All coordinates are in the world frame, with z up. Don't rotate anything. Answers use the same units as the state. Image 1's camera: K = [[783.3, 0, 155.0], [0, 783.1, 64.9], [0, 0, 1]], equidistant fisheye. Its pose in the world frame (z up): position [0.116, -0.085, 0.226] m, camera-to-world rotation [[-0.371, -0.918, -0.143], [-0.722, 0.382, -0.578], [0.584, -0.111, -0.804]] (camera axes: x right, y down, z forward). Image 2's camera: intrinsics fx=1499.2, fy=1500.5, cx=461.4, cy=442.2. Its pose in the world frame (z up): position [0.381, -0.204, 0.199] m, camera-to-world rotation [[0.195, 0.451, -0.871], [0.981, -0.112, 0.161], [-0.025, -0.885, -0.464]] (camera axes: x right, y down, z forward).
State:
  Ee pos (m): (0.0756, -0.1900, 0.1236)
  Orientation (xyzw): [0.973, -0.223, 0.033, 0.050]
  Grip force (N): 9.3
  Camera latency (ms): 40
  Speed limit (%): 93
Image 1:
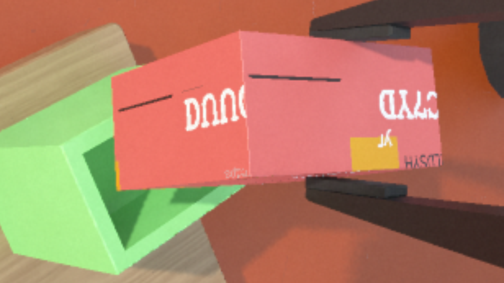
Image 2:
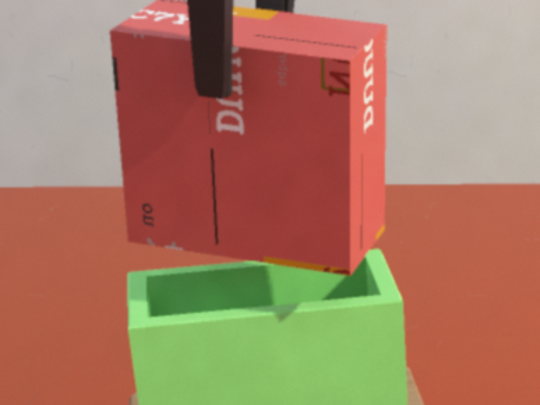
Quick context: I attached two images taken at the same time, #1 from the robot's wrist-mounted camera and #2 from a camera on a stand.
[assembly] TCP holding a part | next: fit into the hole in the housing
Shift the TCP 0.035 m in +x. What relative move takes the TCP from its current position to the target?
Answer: (0.0350, 0.0000, 0.0000)

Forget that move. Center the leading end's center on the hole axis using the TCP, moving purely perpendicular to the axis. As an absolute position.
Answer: (0.0707, -0.1901, 0.1236)
